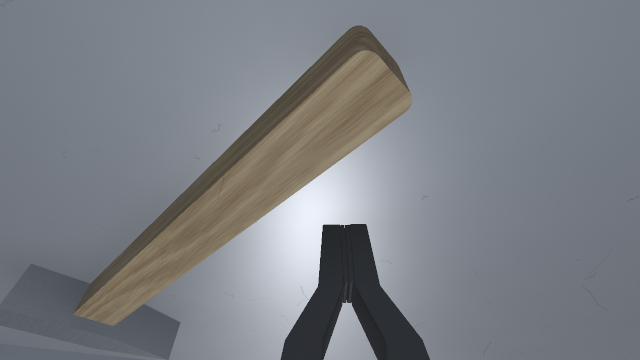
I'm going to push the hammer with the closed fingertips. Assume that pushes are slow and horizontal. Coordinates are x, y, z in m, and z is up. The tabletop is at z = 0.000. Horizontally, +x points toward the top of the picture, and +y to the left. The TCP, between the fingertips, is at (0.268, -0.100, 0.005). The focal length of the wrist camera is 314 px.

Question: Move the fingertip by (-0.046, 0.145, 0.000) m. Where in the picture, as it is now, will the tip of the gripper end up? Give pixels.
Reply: (83, 285)

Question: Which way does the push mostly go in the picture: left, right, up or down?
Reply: left

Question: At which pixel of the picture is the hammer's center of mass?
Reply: (95, 306)

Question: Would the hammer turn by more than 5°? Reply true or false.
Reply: true

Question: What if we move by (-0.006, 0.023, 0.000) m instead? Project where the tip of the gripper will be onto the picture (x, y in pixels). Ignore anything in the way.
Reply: (295, 243)

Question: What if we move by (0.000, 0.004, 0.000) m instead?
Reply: (334, 236)

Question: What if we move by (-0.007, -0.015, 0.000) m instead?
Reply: (373, 245)

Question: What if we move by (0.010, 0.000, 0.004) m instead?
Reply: (345, 229)
